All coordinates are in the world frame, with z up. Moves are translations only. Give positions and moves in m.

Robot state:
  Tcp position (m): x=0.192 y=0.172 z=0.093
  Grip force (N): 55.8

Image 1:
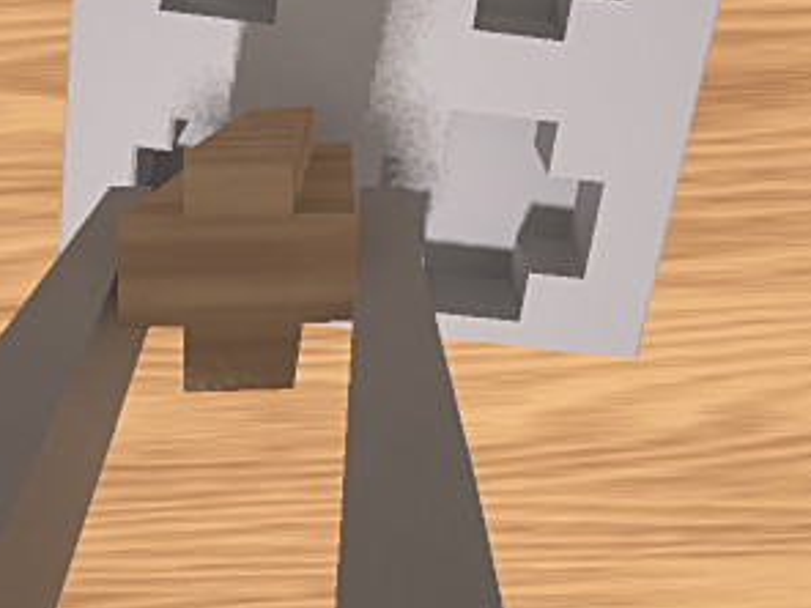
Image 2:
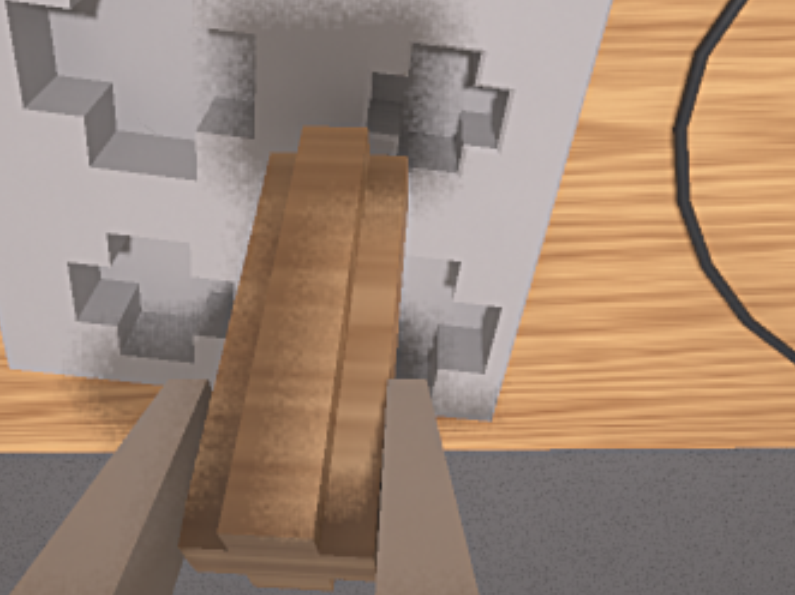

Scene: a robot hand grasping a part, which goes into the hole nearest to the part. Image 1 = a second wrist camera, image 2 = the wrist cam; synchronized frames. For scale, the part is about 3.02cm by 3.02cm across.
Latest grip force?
55.8 N
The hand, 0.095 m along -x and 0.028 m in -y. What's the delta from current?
x=-0.095 y=-0.028 z=0.000
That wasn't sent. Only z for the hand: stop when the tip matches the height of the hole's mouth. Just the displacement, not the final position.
x=0.000 y=0.000 z=-0.014
